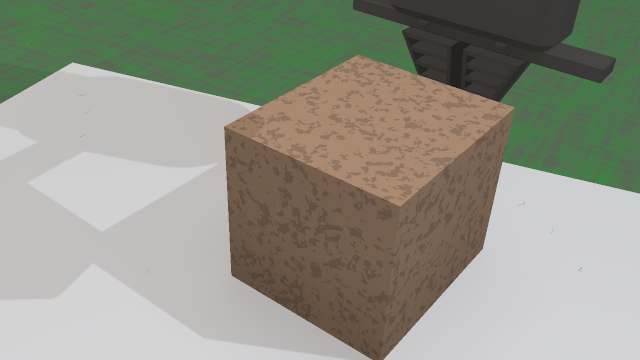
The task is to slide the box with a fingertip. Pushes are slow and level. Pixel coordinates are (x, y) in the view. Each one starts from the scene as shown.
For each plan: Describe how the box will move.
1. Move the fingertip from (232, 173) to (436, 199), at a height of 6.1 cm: It slides, and turns counterclockwise by about 20° (seen from above).
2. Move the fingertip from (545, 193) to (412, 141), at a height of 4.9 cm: It slides, and turns counterclockwise by about 25° (seen from above).
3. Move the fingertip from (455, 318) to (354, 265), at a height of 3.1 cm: It slides, and turns clockwise by about 25° (seen from above).
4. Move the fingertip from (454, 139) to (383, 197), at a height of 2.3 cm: It slides along with almost no turn.
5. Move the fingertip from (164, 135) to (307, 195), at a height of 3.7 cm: It slides, and turns counterclockwise by about 20° (seen from above).
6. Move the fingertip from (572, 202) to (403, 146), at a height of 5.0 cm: It slides, and turns counterclockwise by about 15° (seen from above).
